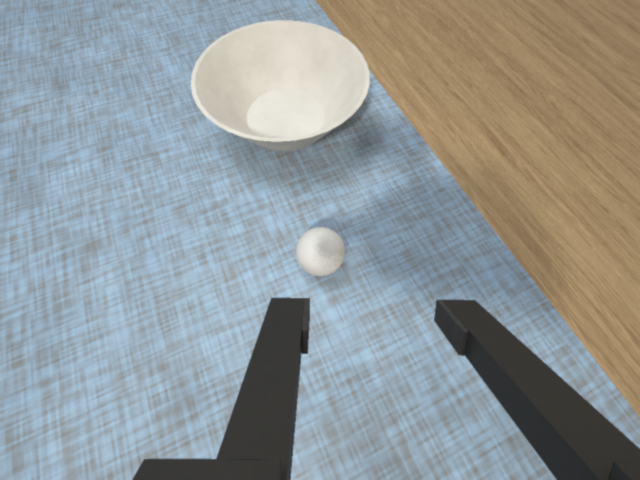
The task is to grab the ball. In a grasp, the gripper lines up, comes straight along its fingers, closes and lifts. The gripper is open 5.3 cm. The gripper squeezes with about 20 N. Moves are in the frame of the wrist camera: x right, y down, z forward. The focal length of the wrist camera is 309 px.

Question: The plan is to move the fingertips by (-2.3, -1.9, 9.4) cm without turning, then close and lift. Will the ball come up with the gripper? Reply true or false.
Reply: false
